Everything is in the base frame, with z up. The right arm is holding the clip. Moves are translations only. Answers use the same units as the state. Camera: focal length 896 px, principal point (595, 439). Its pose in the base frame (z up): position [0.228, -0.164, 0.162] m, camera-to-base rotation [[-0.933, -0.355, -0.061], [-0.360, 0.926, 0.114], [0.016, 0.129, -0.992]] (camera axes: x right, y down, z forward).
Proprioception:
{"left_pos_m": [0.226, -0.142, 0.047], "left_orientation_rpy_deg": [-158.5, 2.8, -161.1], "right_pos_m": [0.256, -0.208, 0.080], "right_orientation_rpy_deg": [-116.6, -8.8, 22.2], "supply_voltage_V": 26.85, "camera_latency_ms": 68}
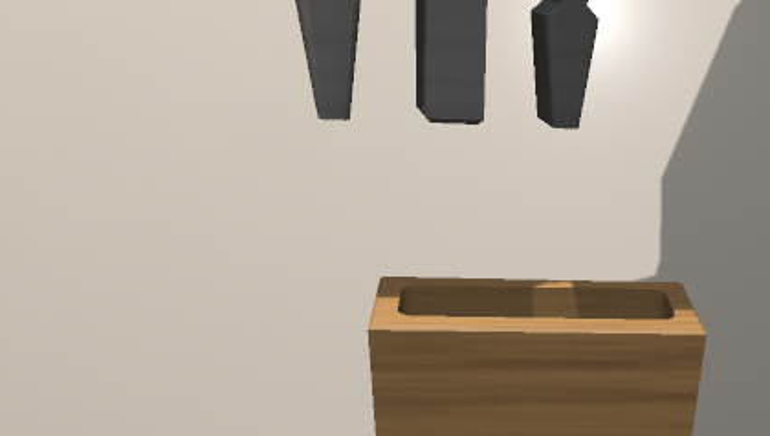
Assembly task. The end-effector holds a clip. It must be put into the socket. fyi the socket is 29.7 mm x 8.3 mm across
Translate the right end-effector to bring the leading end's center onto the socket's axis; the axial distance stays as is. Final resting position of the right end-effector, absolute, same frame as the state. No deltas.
[0.246, -0.210, 0.083]
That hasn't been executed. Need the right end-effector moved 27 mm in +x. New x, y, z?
[0.283, -0.208, 0.080]
